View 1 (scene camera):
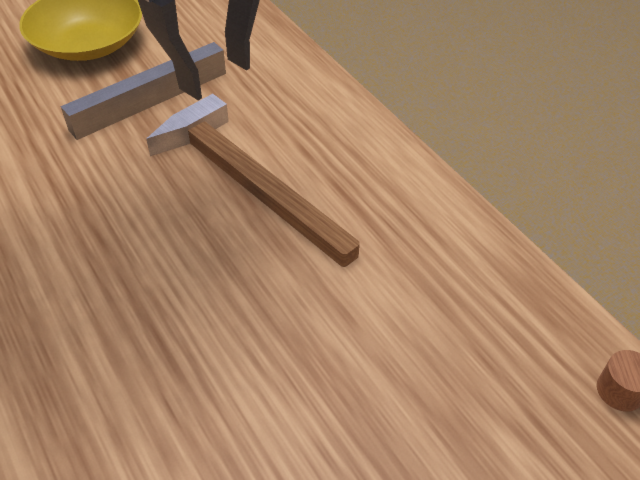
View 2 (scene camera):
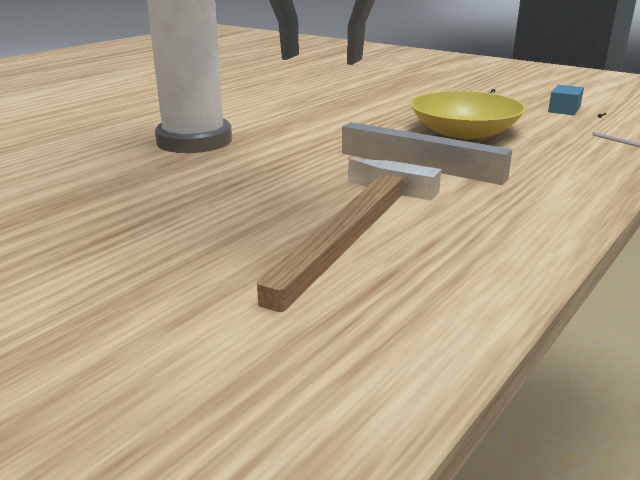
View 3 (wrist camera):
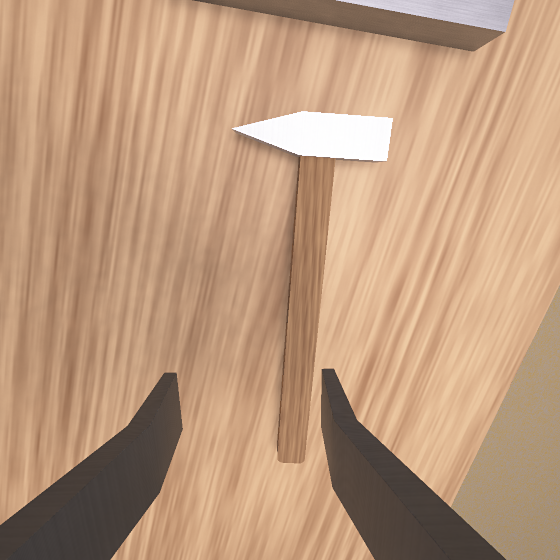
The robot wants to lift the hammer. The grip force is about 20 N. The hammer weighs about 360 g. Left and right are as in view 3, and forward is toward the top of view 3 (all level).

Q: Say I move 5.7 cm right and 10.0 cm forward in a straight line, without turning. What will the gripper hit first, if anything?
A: Nothing
